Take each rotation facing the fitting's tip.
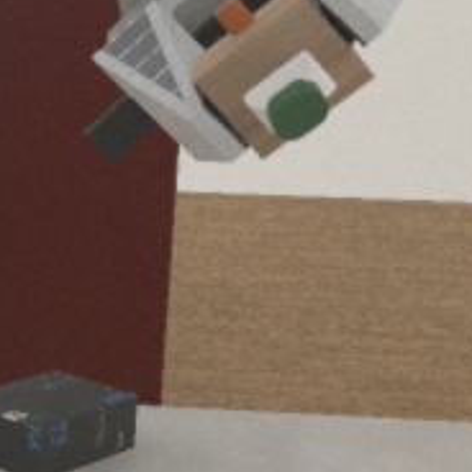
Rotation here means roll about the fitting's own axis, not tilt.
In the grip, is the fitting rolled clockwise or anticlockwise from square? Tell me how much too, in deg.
clockwise, 5 deg
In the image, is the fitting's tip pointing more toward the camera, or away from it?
toward
